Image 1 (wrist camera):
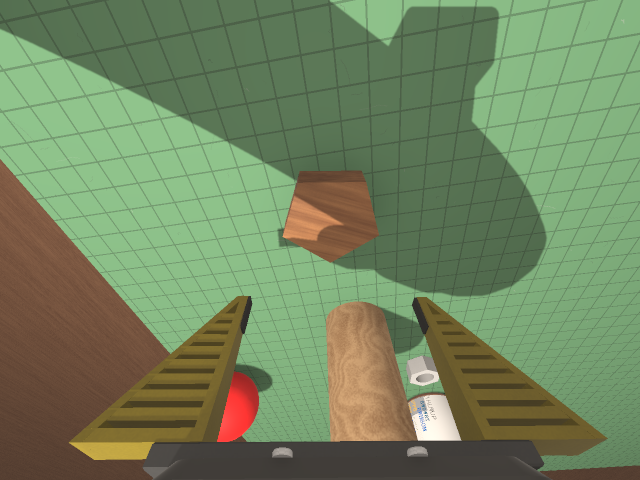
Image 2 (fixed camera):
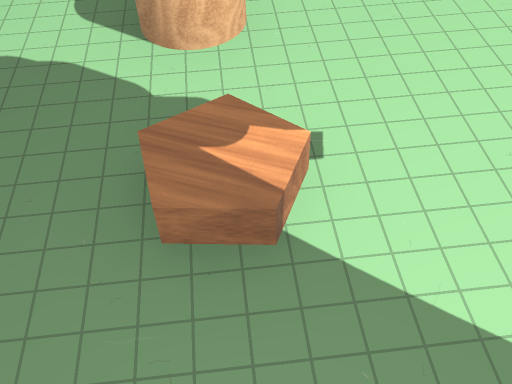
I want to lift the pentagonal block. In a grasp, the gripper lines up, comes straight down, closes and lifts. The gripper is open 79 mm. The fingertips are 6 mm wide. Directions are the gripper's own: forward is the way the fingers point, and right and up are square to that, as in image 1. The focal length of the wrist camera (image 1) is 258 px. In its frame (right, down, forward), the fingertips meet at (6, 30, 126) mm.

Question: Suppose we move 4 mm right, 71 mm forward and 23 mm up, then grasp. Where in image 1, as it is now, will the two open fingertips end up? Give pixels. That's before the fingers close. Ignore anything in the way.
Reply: (275, 193) and (394, 195)

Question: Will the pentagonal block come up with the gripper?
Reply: Yes.

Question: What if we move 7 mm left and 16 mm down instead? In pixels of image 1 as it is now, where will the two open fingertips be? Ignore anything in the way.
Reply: (242, 320) and (392, 321)
